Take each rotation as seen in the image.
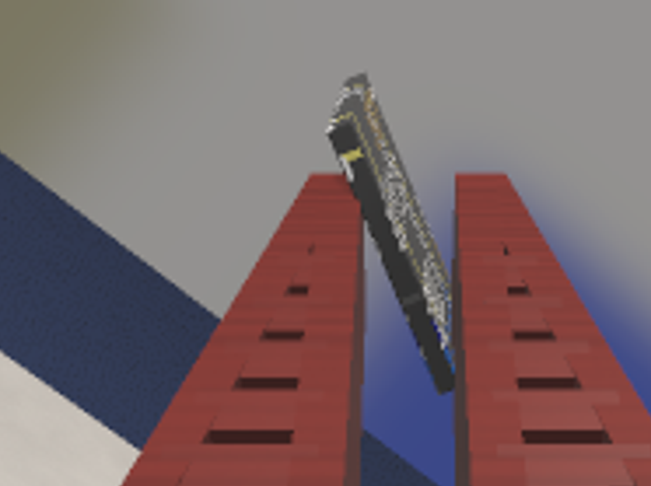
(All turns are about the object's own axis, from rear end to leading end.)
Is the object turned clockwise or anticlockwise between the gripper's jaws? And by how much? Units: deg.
Anticlockwise, 22°
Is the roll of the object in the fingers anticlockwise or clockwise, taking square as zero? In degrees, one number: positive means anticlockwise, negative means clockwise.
22
